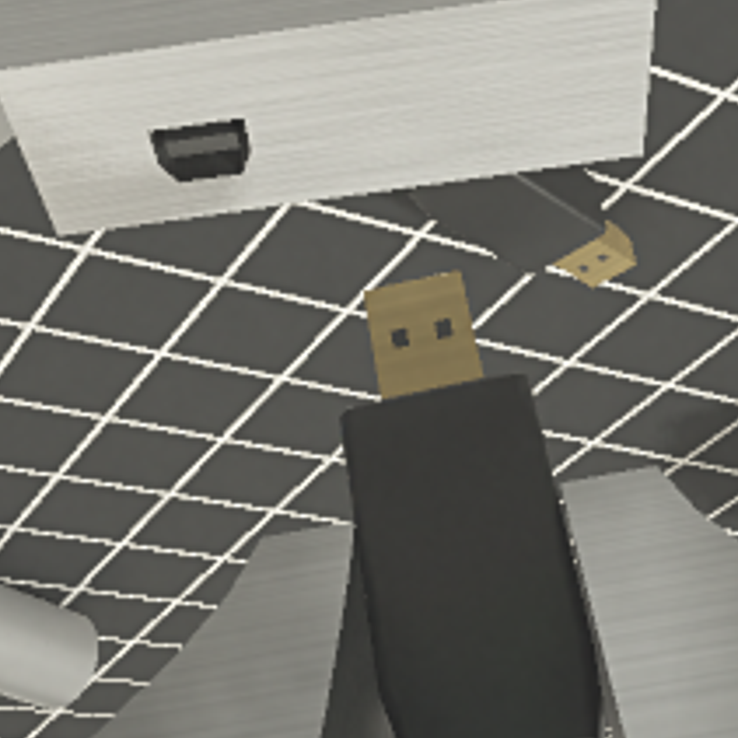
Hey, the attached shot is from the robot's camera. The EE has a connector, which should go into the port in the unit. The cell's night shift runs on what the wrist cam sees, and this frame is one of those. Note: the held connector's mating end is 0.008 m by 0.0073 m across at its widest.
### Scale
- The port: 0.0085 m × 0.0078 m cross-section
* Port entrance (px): (203, 152)
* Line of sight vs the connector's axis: 51°
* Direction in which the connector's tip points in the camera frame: [-0.13, -0.76, 0.64]
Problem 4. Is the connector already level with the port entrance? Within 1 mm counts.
No
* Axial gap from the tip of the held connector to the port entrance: 19.9 mm
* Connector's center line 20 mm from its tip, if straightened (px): (451, 525)
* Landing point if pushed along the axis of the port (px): (390, 120)
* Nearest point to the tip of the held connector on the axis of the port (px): (215, 339)
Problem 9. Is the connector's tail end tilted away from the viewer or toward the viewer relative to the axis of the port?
Toward
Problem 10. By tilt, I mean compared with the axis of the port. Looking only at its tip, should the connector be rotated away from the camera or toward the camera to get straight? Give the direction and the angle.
Toward the camera, 6°
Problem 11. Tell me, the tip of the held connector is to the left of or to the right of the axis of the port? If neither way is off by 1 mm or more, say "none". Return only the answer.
Right
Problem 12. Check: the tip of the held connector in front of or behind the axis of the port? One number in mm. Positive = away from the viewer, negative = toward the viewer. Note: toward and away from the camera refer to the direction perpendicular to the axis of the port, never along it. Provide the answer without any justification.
-1.7
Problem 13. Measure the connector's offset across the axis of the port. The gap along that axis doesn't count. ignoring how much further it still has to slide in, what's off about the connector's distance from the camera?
it's too close
